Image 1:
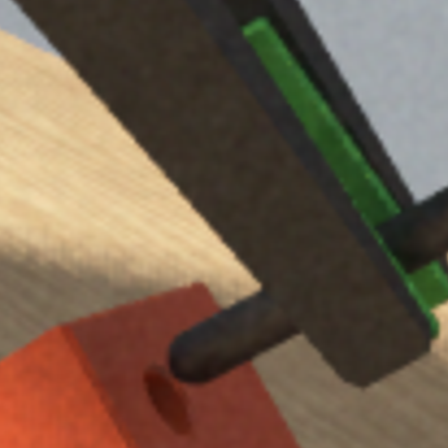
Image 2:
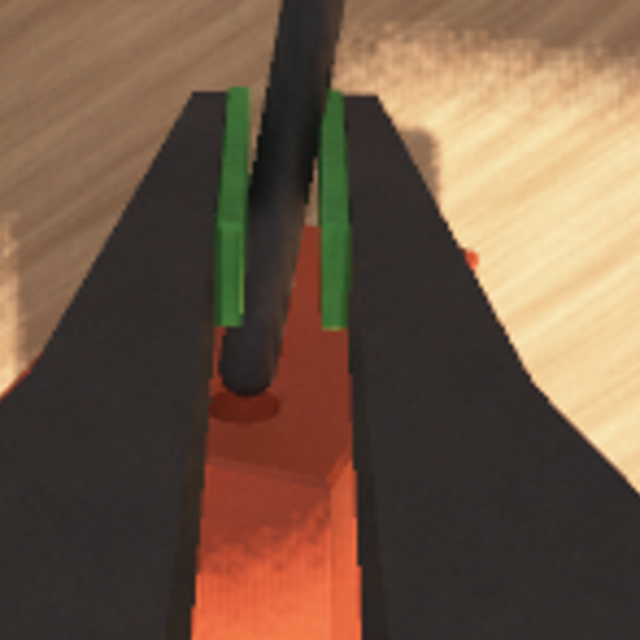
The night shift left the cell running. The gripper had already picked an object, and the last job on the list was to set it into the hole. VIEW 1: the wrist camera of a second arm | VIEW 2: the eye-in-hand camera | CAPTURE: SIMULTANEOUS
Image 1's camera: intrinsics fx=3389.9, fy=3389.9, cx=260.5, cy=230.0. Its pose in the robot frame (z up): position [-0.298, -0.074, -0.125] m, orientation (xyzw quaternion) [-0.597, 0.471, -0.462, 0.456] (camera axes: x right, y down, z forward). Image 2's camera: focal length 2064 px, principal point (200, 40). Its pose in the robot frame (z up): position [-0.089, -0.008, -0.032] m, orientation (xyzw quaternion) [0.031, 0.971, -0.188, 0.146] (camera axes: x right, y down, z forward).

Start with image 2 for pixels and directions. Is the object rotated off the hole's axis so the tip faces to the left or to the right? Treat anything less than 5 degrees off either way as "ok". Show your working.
Tip at (242, 392)
20 mm back along its center line: (287, 145)
If it were straight, that would be at (240, 142)
The difference has a component of 47.2 px to the right
At about 14.21 px/mm, that's 47.2 / 14.21 = 3.3 mm
Its tail end leans asin(3.3 / 20) = 9° that way, so its tip points to the left
So: left
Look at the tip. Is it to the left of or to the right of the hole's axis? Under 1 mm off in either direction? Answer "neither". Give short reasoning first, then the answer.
Tip at (242, 392), hole at (243, 401)
Gap along the axis ≈ 1.9 mm
Pushed straight in, it lands at (243, 415)
Its miss has a component of 0.6 px to the left
Scale that way ≈ 13.43 px/mm
Offset = 0.6 / 13.43 = 0.0 mm
So: neither
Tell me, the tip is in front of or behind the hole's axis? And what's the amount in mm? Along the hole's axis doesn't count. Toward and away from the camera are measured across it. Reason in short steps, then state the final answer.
Image 2: tip at (242, 392), hole at (243, 401)
Image 1: tip at (174, 368), hole at (171, 401)
Let g be the gap along the axis, d the offset away from image 2's camera, and s the offset to the right in image 2
s ≈ 0.0 mm
In image 2 it looks 0.6 mm out along the axis: 0.87 g + 0.5 d = 0.6
In image 1 it looks -2.0 mm across the axis (down is positive): 0.96 d + 0.29 s = -2.0
Solving: g = 1.9 mm, d = -2.1 mm
So: in front, 2.1 mm
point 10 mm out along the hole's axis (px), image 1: (274, 337)
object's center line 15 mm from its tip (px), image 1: (324, 287)
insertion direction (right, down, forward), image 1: [-0.79, 0.50, 0.36]
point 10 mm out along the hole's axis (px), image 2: (242, 281)
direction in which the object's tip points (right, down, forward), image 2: [-0.15, 0.93, 0.34]
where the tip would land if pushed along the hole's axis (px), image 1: (155, 380)
